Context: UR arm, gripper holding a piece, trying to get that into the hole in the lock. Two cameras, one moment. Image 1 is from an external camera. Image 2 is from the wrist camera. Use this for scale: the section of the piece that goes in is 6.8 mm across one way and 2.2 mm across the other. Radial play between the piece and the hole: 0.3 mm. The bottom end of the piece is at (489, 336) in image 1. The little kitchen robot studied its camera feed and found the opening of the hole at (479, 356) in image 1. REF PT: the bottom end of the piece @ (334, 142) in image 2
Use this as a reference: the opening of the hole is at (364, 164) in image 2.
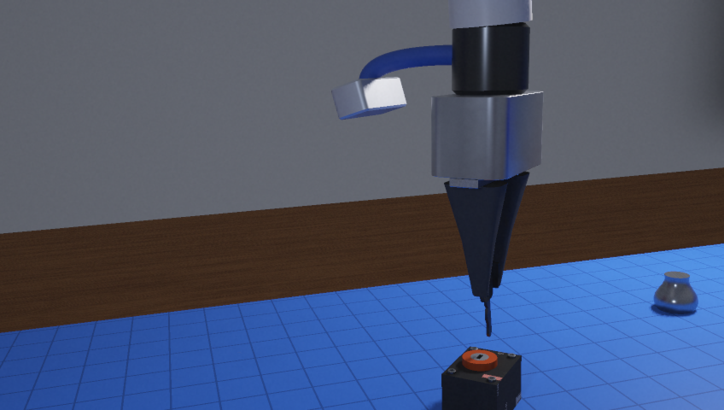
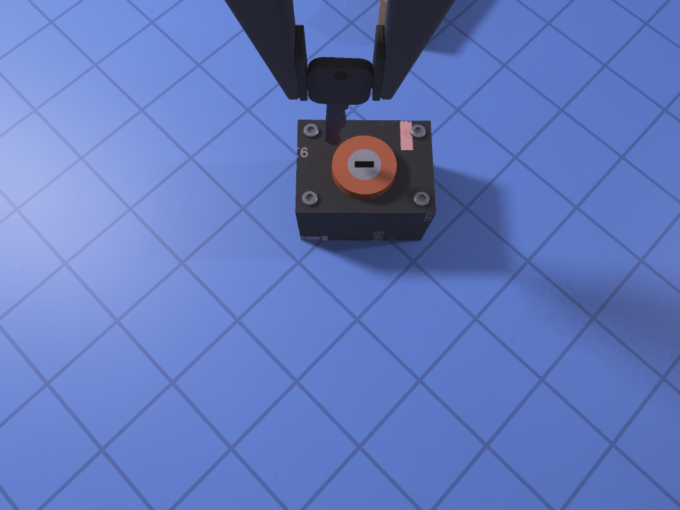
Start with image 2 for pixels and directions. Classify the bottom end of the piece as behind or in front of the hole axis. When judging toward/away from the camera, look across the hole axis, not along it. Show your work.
Image 2: lower end at (334, 142), hole at (364, 164)
Image 1: lower end at (489, 336), hole at (479, 356)
Let g be the gap along the axis, d the offset away from image 2's camera, and s the offset to the right in image 2
s ≈ -11.7 mm
In image 2 it looks 6.3 mm out along the axis: 0.45 g + 0.89 d + 0.06 s = 6.3
In image 1 it looks 14.7 mm out along the axis: 0.92 g - 0.17 d - 0.37 s = 14.7
Solving: g = 11.6 mm, d = 2.0 mm
Final answer: behind
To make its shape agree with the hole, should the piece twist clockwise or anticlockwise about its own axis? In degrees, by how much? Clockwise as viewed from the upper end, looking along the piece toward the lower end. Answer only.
0°
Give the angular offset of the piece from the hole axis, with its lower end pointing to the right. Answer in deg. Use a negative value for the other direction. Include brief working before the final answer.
Lower end at (334, 142)
30 mm back along its center line: (338, 95)
If it were straight, that would be at (334, 92)
The difference has a component of 4.6 px to the right
At about 3.35 px/mm, that's 4.6 / 3.35 = 1.4 mm
Its upper end leans asin(1.4 / 30) = 3° that way, so its lower end points to the left
Final answer: -3
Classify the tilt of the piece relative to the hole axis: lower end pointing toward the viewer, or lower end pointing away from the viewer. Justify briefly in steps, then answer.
Lower end at (334, 142)
30 mm back along its center line: (338, 95)
If it were straight, that would be at (334, 92)
The difference has a component of 3.1 px toward the viewer
At about 2.92 px/mm, that's 3.1 / 2.92 = 1.1 mm
Its upper end leans asin(1.1 / 30) = 2° that way, so its lower end points away from the viewer
Final answer: away
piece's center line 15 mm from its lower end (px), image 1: (487, 316)
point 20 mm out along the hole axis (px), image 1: (479, 330)
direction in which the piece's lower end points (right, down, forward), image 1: [0.10, 0.97, 0.22]
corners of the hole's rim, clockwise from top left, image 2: (354, 160), (374, 161), (374, 167), (354, 167)
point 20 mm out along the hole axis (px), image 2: (368, 137)
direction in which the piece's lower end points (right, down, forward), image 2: [-0.06, 0.24, 0.97]
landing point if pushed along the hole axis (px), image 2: (334, 157)
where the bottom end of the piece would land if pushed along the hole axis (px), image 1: (489, 351)
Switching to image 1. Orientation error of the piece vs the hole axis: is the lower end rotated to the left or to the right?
right
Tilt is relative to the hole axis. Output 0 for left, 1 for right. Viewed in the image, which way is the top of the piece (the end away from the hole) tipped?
0
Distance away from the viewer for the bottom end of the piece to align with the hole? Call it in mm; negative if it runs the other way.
-9.9
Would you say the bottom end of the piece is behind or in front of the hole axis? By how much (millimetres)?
9.9 mm behind
